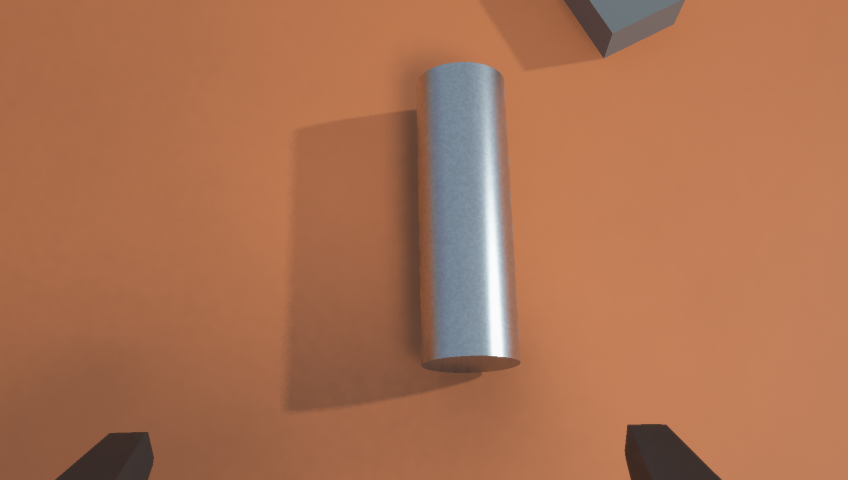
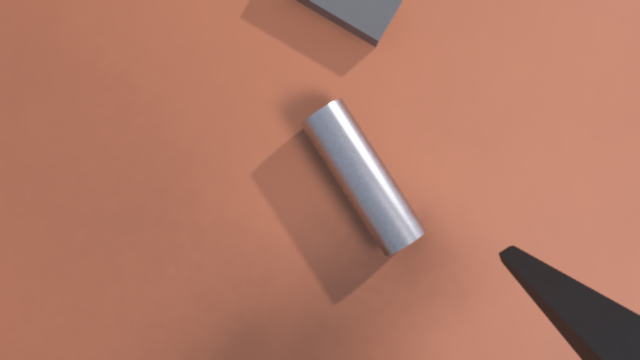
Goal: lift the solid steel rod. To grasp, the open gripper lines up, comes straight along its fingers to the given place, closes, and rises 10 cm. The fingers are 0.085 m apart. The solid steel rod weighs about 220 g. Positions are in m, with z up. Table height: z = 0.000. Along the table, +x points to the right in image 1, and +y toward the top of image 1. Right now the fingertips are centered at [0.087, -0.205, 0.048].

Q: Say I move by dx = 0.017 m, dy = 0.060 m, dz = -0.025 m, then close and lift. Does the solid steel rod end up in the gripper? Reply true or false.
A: false

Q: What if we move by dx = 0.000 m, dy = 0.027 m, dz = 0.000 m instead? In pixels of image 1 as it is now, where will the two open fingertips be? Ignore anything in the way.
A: [164, 300] and [612, 292]

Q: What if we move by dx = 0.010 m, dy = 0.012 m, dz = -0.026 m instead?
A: [246, 396] and [643, 390]

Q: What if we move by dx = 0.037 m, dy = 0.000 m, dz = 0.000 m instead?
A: [357, 444] and [837, 437]

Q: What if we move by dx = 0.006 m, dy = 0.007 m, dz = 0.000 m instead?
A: [186, 406] and [655, 399]

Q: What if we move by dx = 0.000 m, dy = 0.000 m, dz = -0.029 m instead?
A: [196, 455] and [597, 449]
